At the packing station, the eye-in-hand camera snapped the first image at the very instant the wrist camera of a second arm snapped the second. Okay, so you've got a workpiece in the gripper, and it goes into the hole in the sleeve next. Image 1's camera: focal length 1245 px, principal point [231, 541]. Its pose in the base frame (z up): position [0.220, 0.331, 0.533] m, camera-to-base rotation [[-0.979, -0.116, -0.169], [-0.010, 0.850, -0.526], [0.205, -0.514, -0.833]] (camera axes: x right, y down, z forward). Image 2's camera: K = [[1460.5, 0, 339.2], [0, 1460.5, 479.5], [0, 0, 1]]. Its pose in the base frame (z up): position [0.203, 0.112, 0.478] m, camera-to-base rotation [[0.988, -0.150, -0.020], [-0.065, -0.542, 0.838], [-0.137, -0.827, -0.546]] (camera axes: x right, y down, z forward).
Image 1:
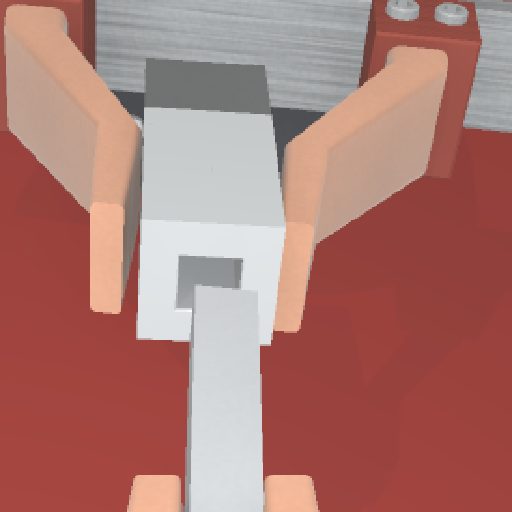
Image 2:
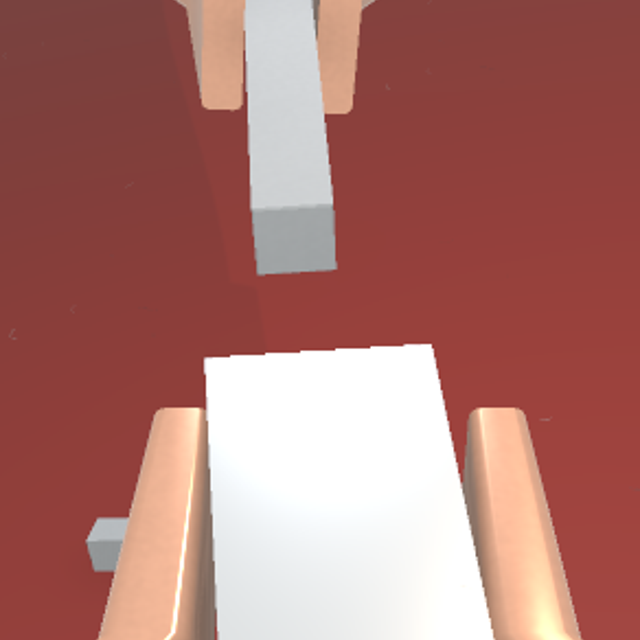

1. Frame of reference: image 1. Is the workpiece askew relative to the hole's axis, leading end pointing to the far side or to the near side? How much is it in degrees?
1.1° to the near side
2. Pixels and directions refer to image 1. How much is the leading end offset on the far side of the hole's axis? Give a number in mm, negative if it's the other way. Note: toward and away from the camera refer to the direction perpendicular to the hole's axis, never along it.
-7.3
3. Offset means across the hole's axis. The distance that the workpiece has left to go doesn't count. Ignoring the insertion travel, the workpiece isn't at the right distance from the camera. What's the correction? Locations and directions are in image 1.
Move it farther from the camera.
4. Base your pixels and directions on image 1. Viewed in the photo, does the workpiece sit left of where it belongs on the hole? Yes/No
No
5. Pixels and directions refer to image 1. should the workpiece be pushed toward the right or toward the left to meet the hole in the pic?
toward the left
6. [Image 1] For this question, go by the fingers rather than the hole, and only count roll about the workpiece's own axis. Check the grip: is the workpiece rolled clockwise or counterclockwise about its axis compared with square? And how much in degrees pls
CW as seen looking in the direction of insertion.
6.3° clockwise
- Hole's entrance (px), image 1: [208, 285]
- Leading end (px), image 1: [223, 312]
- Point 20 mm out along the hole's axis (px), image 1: [213, 380]
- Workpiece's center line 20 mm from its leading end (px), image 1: [223, 425]
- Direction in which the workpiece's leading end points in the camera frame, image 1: [0.00, -0.72, 0.69]
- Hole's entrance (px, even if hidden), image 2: [319, 432]
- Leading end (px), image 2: [294, 241]
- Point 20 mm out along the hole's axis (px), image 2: [301, 284]
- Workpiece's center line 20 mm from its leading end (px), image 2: [286, 121]
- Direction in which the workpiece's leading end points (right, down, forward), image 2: [0.06, 0.70, -0.71]
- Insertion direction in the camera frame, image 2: [0.09, 0.72, -0.69]
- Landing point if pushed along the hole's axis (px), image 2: [309, 366]
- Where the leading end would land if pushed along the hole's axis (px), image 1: [218, 235]
